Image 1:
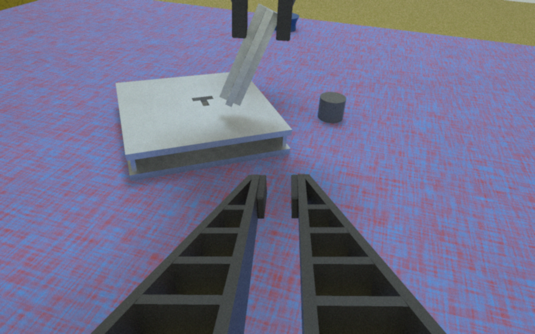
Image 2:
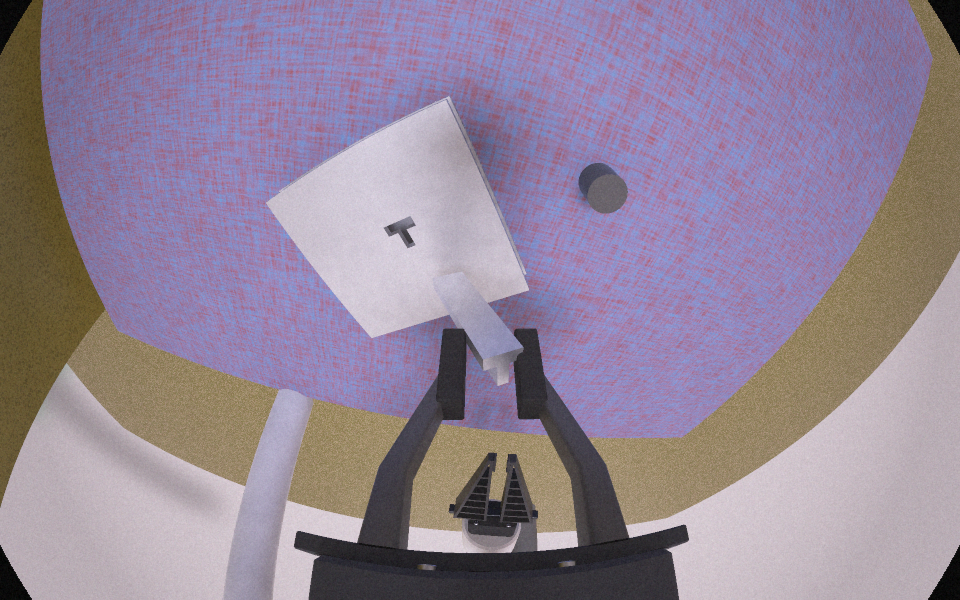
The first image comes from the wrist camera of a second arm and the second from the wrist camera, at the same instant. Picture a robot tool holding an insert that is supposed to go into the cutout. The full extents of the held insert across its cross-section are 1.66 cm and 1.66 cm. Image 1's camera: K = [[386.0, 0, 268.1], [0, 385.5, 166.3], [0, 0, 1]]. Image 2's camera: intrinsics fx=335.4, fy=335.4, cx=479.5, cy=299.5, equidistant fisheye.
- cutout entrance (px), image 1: (204, 101)
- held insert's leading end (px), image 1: (229, 102)
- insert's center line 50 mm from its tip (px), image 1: (257, 37)
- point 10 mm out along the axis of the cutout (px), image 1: (203, 89)
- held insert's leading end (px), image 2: (448, 288)
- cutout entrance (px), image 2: (404, 234)
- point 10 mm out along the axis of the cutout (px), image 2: (400, 244)
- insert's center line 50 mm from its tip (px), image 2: (483, 340)
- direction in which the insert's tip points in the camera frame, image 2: [-0.38, -0.48, 0.79]
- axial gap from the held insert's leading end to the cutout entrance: 13 mm
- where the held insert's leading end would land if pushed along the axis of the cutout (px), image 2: (450, 273)
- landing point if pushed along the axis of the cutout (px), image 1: (229, 118)
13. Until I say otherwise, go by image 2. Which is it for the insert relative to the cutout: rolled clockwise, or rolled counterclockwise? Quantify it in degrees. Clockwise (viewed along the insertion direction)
clockwise, 22 degrees
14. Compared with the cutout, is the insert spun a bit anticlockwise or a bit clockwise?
clockwise
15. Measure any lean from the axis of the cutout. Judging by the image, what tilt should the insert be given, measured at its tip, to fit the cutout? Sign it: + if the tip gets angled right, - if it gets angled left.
19°
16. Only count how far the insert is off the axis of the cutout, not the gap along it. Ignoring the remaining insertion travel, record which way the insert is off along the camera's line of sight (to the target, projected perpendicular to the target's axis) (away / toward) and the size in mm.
Away, 19 mm
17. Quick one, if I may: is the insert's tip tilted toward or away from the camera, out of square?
Away
